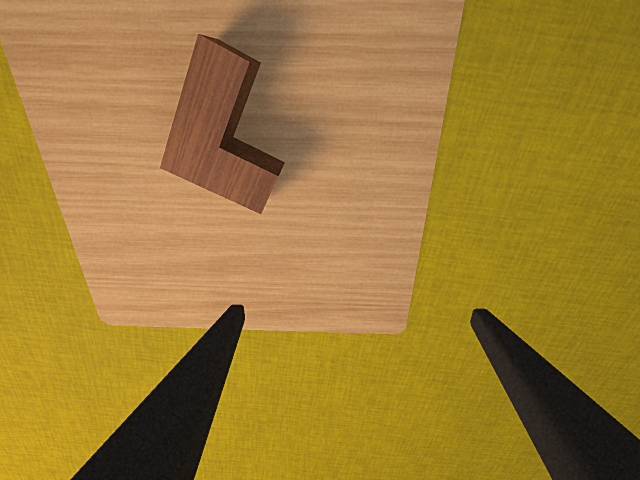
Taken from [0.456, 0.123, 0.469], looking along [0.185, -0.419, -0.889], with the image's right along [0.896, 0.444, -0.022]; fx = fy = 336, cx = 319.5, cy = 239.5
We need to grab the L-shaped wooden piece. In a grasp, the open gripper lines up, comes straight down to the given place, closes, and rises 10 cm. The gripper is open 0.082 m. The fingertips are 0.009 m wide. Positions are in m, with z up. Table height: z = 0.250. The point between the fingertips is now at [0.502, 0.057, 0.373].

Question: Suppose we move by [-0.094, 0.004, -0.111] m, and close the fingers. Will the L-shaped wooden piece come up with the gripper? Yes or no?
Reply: Yes
